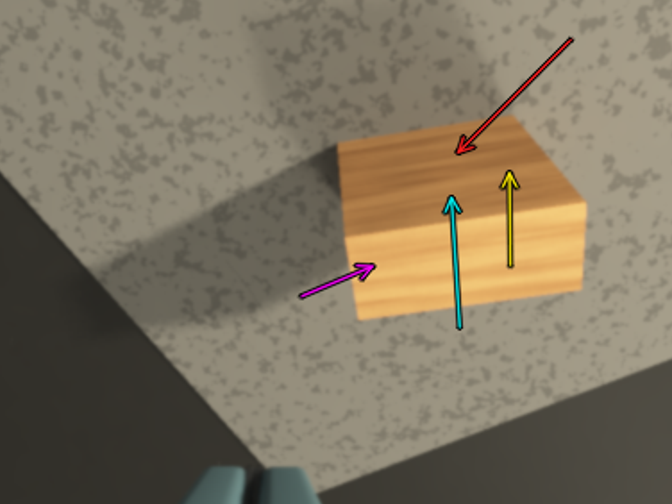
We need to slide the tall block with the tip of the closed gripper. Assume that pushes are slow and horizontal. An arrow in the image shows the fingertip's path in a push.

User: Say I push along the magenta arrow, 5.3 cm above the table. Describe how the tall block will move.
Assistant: It slides along with almost no turn.
